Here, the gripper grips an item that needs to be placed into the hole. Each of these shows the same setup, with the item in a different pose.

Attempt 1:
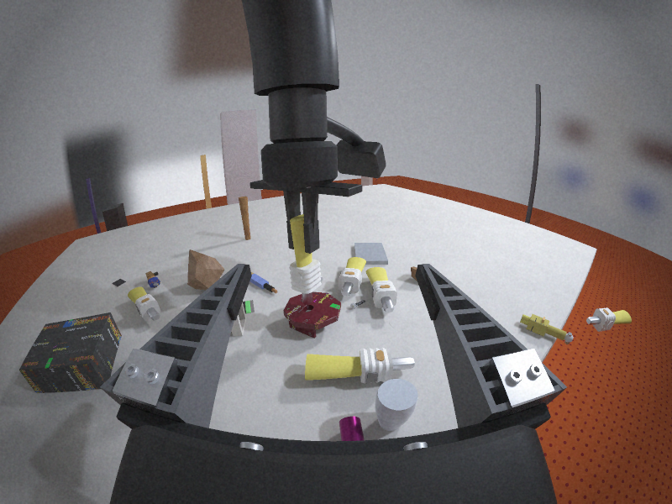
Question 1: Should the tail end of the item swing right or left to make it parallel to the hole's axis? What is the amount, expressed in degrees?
0 degrees

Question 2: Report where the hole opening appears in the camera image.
(308, 308)

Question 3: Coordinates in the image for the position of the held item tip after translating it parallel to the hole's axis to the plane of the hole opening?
(308, 308)

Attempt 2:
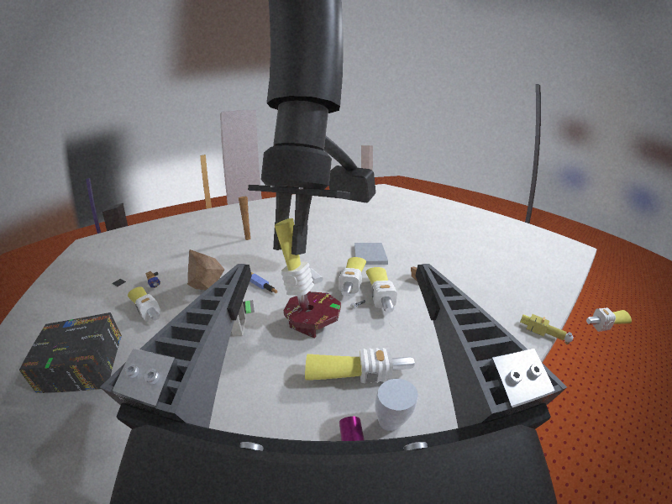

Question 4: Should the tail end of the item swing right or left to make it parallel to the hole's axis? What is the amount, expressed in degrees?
right, 8 degrees

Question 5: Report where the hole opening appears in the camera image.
(308, 308)

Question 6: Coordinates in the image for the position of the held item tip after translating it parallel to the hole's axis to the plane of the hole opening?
(305, 308)

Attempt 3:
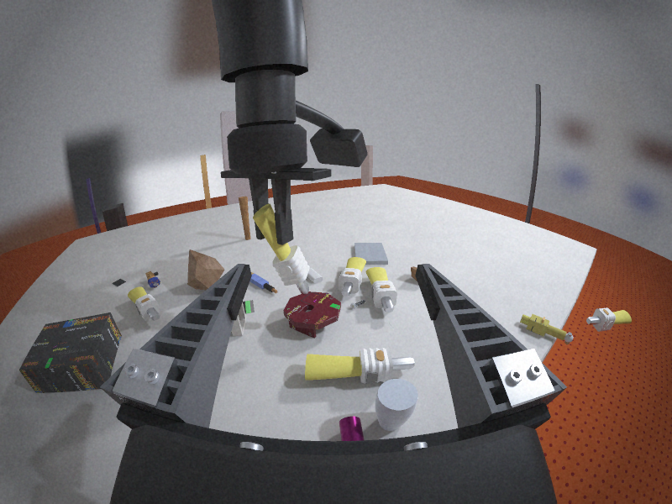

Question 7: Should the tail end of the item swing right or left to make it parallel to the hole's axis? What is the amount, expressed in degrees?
right, 21 degrees

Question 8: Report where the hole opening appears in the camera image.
(308, 308)

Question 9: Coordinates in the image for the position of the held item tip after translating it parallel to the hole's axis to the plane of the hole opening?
(307, 311)

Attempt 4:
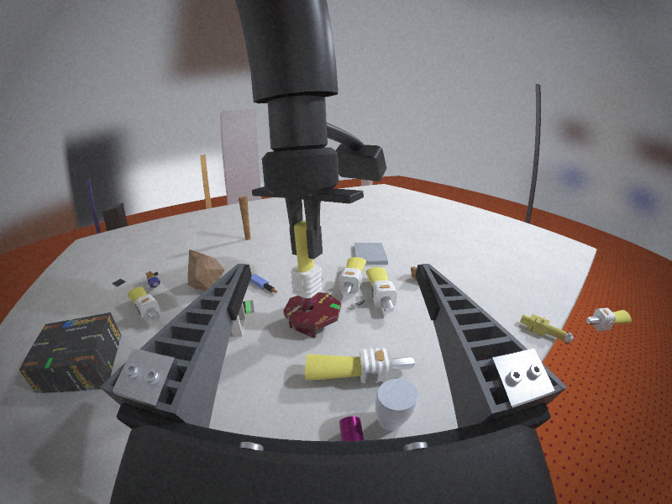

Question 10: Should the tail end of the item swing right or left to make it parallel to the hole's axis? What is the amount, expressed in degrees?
left, 3 degrees

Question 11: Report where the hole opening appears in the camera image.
(308, 308)

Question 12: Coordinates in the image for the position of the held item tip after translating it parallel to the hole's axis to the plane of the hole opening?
(307, 307)

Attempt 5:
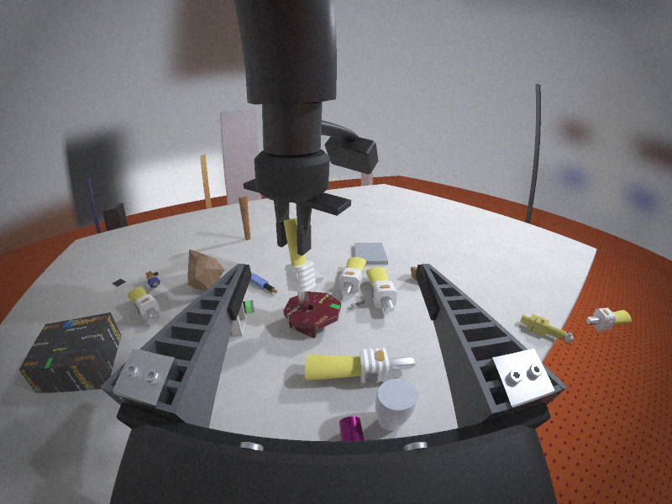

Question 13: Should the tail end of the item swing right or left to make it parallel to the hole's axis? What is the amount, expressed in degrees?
right, 2 degrees

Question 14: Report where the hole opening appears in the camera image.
(308, 308)

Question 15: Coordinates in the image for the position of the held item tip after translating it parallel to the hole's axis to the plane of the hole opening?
(304, 306)

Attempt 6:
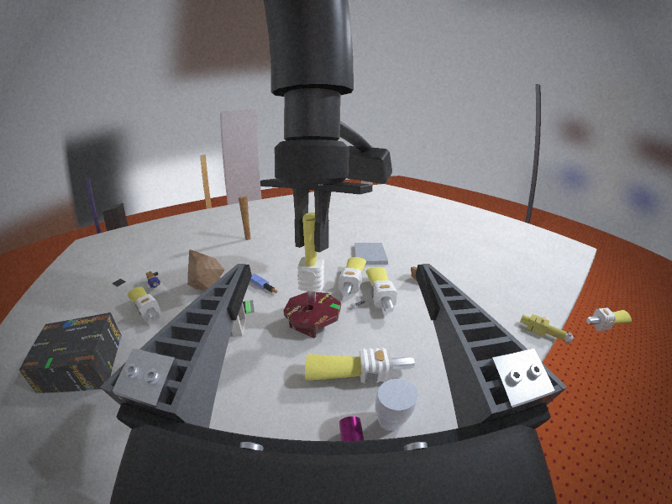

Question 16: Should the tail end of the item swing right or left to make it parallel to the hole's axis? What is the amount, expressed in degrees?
left, 2 degrees

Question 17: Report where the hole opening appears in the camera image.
(308, 308)

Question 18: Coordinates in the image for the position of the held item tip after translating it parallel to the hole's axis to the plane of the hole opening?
(312, 306)

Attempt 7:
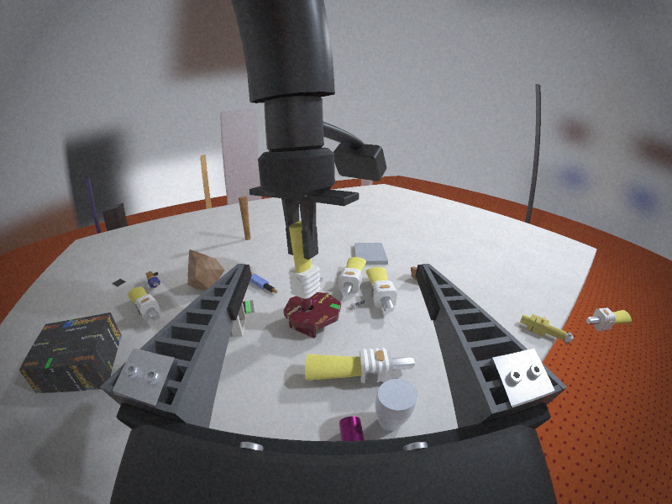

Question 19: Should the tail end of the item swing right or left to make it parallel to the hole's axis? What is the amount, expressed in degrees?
0 degrees

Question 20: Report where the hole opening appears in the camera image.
(308, 308)

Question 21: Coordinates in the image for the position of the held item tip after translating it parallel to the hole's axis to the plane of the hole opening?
(306, 307)

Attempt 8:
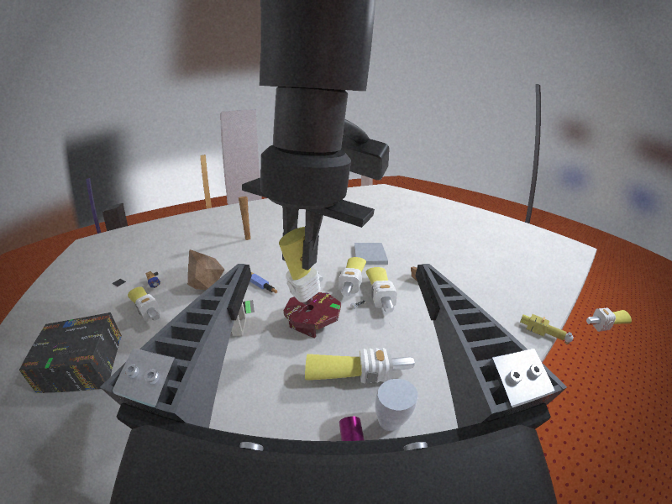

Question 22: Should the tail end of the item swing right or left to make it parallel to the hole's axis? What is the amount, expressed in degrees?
right, 4 degrees

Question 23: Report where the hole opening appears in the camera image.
(308, 308)

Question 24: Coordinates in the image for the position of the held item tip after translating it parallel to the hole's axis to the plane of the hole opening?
(308, 307)
